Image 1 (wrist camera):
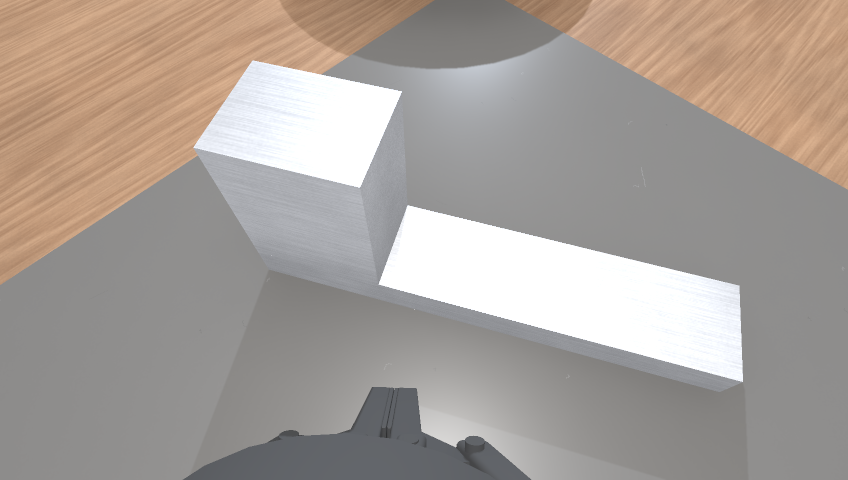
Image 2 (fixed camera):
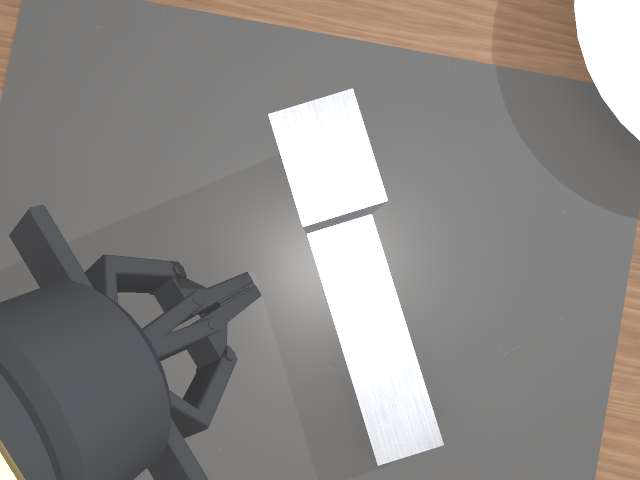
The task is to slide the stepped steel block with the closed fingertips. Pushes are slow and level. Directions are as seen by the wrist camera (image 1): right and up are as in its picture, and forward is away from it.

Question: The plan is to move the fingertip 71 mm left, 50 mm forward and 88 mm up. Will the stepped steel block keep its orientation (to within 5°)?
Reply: No

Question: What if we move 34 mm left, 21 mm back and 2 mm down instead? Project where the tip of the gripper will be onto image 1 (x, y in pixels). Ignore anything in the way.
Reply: (262, 449)

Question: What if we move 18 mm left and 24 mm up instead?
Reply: (336, 335)

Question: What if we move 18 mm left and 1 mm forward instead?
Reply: (336, 411)
